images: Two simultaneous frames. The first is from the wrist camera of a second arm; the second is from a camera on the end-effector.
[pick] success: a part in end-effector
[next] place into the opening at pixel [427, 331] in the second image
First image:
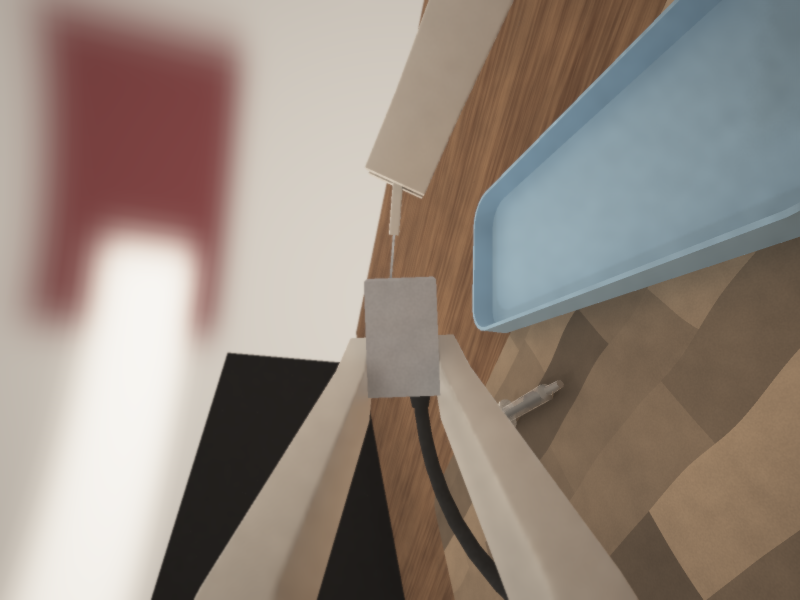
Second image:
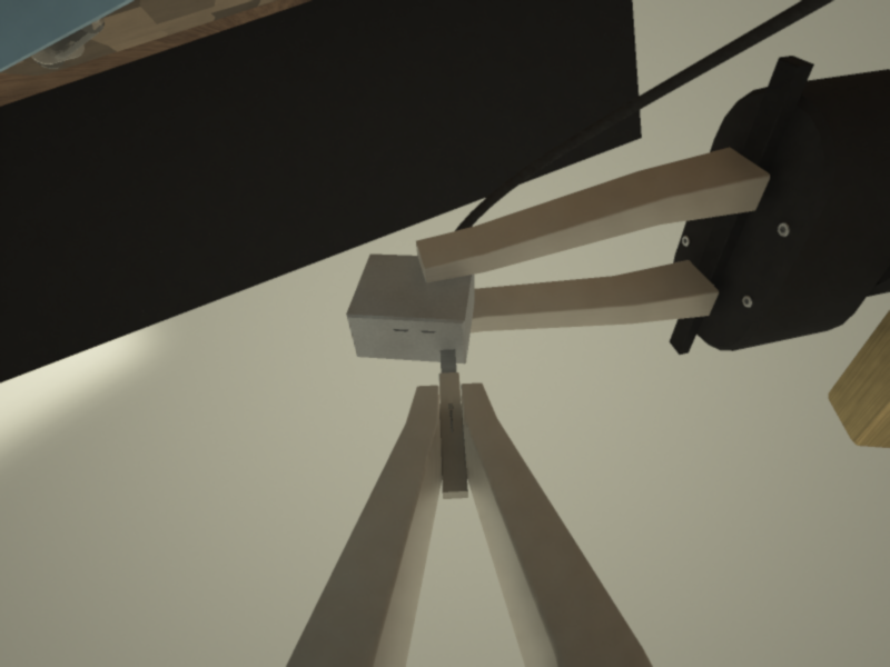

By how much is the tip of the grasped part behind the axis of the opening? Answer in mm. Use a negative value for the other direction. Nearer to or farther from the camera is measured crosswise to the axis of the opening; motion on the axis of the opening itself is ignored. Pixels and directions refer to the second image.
+6.4
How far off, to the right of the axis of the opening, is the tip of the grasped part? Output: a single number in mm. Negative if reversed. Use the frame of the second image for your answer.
+7.8
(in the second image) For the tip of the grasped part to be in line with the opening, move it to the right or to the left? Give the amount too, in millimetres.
Left, 7.8 mm
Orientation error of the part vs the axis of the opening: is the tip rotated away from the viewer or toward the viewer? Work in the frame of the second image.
Away
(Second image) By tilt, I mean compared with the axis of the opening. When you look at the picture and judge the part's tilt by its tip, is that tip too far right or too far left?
The tip is too far left.
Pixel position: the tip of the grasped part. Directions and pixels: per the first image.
(390, 277)
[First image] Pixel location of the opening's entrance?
(415, 279)
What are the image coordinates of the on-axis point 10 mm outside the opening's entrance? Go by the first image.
(414, 247)
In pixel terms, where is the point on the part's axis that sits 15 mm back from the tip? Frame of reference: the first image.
(394, 227)
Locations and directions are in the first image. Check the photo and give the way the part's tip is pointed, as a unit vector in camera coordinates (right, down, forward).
[-0.08, 0.98, 0.16]
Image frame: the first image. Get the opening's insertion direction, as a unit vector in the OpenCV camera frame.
[0.04, 1.00, 0.00]
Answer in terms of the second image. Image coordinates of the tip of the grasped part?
(447, 350)
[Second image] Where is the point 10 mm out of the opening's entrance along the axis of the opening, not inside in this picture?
(423, 353)
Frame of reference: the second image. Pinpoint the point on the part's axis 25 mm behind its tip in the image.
(450, 403)
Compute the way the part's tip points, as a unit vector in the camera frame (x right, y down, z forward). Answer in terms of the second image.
[-0.03, -0.62, 0.79]
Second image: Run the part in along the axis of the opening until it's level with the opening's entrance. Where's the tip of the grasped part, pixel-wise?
(447, 349)
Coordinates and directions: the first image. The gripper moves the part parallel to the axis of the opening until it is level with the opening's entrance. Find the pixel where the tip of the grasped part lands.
(390, 279)
